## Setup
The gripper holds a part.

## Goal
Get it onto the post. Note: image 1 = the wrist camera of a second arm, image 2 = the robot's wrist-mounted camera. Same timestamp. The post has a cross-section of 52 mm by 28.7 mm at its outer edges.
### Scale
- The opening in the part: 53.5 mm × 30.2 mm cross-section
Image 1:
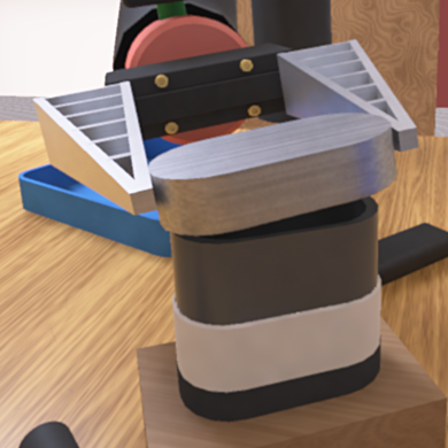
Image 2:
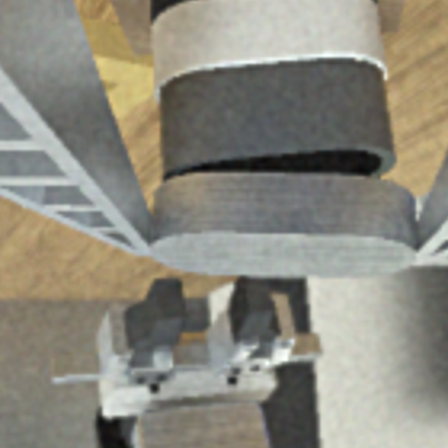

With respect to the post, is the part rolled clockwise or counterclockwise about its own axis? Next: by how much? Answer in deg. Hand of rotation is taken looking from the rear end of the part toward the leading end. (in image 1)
Clockwise, 1°

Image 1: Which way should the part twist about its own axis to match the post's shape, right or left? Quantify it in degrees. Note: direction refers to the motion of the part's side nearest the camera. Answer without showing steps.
Right, 1°

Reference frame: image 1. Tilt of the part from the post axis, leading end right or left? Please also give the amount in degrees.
Right, 8°

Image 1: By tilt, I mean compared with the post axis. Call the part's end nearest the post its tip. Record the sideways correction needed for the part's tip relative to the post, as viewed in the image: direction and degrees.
Left, 8°

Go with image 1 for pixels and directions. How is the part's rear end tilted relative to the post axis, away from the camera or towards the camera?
Away

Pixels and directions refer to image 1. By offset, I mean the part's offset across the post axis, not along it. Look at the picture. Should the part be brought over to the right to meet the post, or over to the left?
left

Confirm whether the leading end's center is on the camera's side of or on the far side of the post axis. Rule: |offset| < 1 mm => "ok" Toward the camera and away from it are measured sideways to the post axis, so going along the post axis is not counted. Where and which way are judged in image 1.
Camera's side

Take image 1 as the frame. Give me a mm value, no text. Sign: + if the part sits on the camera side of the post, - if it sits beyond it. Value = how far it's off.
2
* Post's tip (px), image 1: [276, 211]
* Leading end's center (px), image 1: [280, 193]
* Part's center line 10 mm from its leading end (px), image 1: [273, 154]
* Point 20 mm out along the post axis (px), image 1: [273, 133]
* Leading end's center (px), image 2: [284, 201]
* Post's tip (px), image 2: [279, 173]
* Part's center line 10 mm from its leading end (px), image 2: [283, 244]
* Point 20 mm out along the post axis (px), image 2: [288, 261]
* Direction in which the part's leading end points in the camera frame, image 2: [0.01, -0.97, 0.24]
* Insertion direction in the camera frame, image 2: [-0.11, -0.98, 0.17]
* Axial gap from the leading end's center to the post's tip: 0.6 cm
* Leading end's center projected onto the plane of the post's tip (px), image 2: [281, 177]
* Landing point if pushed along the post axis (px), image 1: [281, 214]
